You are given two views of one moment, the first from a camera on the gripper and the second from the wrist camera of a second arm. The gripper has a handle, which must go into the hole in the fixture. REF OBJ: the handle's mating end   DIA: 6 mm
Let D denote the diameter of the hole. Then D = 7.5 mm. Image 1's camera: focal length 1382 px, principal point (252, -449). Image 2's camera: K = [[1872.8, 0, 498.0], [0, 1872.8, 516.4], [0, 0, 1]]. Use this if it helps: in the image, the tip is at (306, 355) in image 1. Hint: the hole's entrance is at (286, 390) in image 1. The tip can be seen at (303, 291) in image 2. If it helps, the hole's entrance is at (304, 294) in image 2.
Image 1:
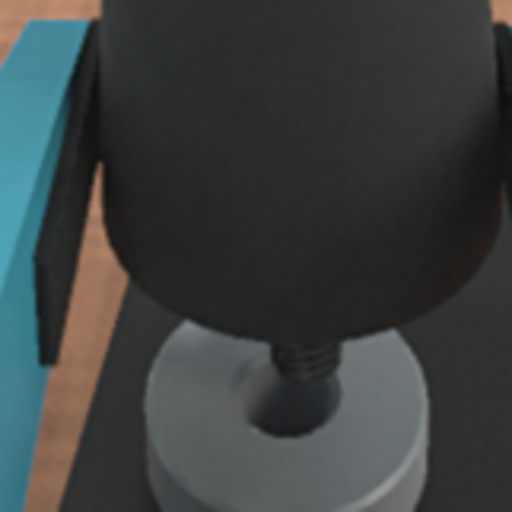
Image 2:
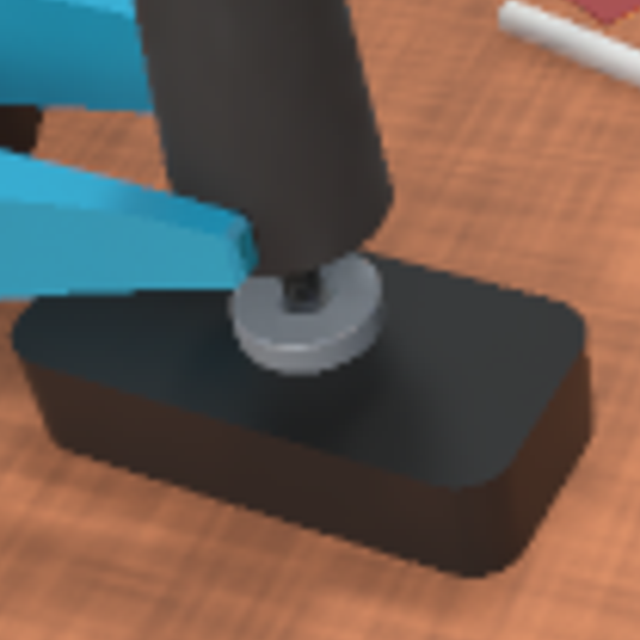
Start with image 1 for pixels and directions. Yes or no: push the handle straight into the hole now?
No. Shift the handle 1.6 mm left and 1.0 mm toward the camera. Then slide it straight in.

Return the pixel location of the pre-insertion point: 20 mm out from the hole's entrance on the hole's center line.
(285, 175)

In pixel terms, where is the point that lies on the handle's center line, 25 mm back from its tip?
(297, 82)

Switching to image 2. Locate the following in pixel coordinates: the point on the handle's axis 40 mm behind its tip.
(253, 60)

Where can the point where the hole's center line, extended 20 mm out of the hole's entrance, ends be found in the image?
(279, 190)

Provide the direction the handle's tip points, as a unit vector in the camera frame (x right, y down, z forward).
[0.09, 0.67, 0.74]

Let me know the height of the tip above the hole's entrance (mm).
2.4 mm

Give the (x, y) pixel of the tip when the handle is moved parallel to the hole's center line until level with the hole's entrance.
(306, 303)

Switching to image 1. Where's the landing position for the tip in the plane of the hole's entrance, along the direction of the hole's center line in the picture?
(306, 380)

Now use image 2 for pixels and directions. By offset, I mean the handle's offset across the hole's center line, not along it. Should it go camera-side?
No.
